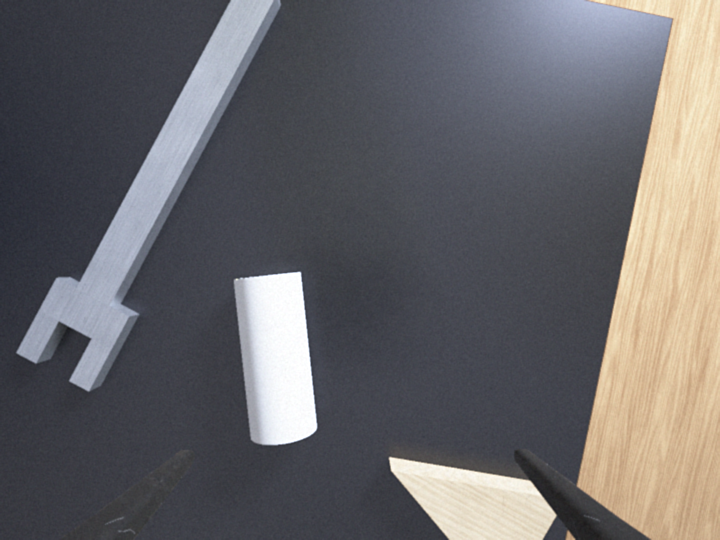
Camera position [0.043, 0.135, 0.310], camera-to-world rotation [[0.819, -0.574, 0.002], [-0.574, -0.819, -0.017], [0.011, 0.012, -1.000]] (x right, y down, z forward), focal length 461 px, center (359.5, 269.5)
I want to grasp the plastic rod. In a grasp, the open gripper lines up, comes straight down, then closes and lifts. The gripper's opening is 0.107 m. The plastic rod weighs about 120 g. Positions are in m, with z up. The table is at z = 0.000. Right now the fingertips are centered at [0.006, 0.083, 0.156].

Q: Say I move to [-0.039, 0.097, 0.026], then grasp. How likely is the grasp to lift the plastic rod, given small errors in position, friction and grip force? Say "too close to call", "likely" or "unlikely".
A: too close to call

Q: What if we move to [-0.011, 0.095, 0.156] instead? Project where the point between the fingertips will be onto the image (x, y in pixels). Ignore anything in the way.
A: [291, 454]

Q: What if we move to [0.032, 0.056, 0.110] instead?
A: [439, 427]

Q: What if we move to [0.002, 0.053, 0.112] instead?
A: [385, 473]

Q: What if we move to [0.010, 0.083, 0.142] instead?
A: [363, 432]

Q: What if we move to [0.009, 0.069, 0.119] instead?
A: [378, 440]

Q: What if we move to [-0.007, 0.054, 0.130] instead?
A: [370, 506]

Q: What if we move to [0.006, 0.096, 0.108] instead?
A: [336, 384]
